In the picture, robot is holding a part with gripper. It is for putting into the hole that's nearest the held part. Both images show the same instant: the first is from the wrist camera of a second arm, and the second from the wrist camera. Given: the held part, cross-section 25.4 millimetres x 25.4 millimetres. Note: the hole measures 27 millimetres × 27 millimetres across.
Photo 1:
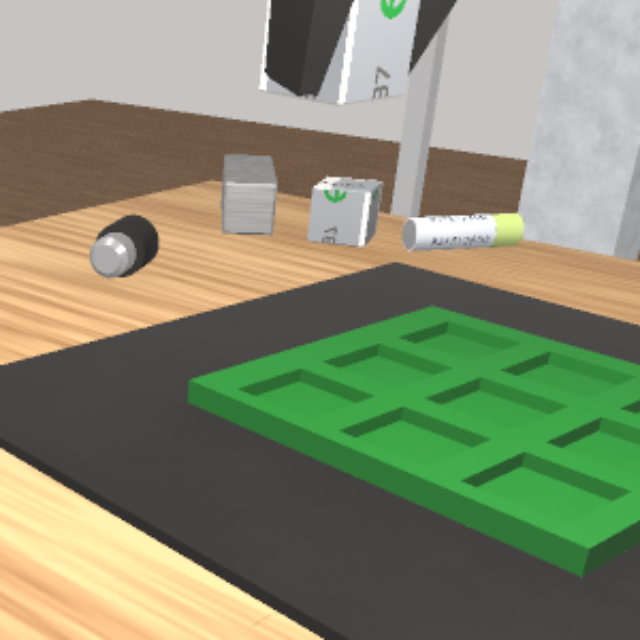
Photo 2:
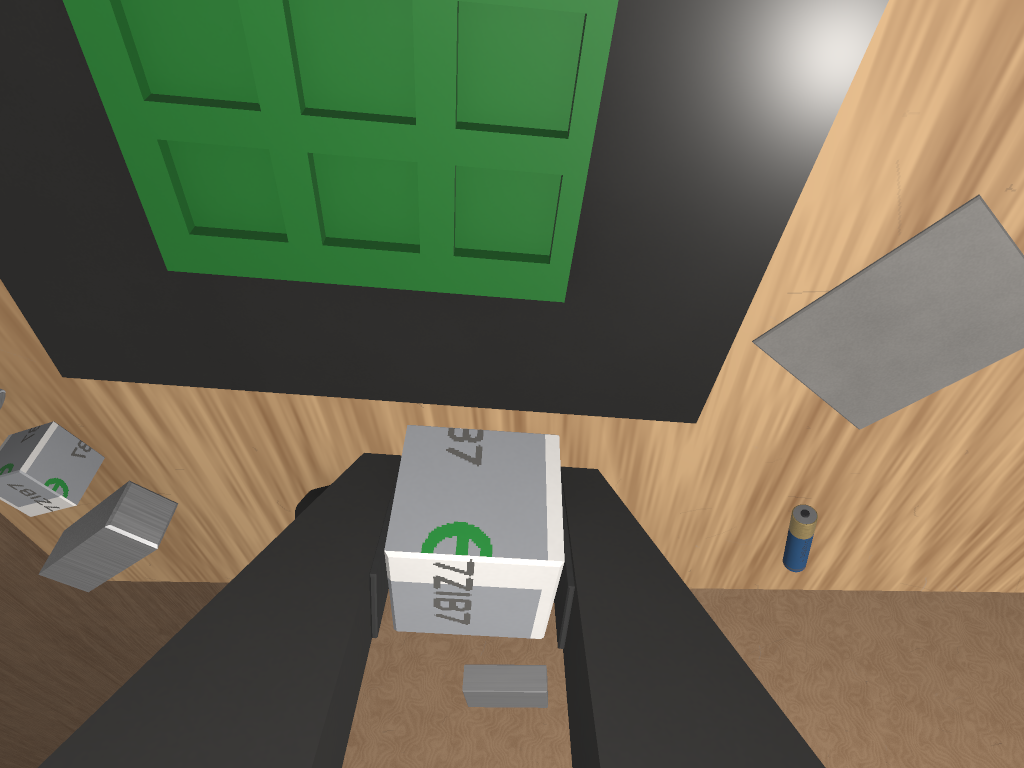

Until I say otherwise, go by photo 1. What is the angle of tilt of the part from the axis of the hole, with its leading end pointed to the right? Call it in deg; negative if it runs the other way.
-1

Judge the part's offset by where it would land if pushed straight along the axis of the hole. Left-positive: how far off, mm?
2.2 mm

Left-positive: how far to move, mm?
-2.2 mm

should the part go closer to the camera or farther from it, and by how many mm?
closer to the camera, 3.7 mm

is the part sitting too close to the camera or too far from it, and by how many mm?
too far from the camera, 3.7 mm
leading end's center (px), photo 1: (331, 94)
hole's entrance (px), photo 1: (305, 392)
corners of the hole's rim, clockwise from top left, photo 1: (237, 388), (301, 368), (375, 396), (310, 419)
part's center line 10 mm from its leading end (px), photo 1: (336, 52)
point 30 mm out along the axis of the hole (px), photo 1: (317, 288)
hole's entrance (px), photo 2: (505, 217)
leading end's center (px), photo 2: (480, 473)
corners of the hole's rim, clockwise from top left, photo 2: (454, 165), (563, 175), (549, 264), (453, 256)
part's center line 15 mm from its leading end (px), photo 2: (475, 546)
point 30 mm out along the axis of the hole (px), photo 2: (500, 288)
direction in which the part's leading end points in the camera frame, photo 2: [0.02, -0.71, 0.71]
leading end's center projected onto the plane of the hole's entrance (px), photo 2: (498, 230)
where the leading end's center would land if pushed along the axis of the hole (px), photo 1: (298, 386)
